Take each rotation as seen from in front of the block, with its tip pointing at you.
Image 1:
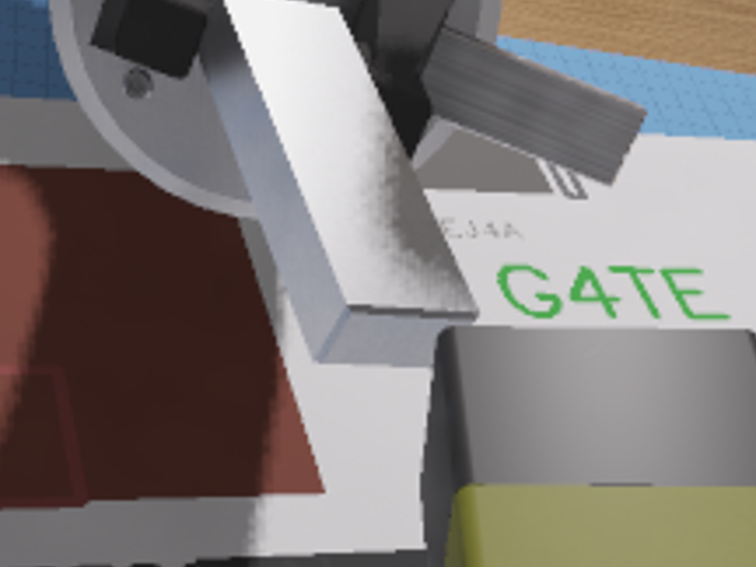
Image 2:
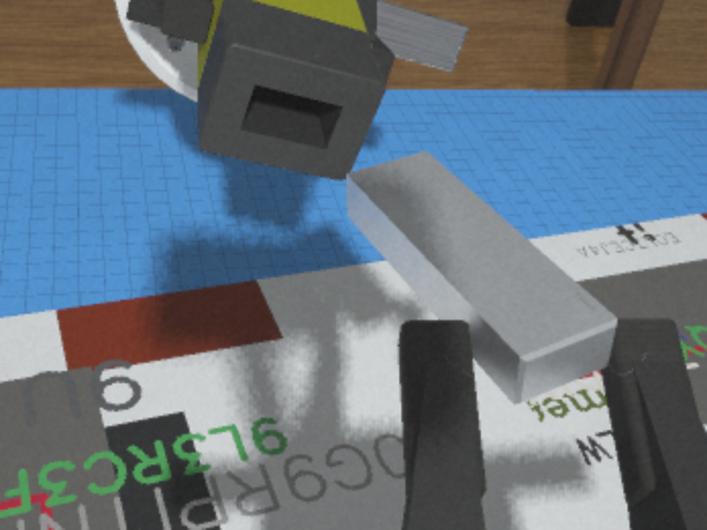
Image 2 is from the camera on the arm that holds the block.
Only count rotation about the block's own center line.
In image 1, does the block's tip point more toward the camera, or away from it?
toward

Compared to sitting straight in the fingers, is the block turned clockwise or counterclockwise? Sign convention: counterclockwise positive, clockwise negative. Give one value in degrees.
-2

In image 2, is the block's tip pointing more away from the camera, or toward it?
away
